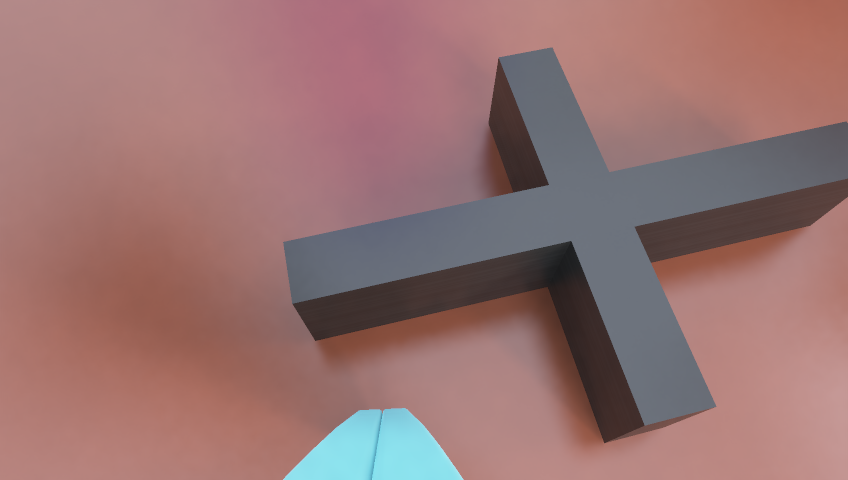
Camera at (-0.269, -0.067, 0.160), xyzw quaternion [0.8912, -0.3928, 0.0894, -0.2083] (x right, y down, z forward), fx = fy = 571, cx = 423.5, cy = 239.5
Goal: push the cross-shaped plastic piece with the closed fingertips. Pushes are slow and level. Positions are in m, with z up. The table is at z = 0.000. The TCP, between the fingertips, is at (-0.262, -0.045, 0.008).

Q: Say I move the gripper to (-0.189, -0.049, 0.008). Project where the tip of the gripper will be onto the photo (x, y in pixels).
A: (564, 253)

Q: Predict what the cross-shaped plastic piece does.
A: It slides along with almost no turn.

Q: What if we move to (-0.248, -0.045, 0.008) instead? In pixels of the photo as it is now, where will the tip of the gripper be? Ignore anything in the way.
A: (419, 395)
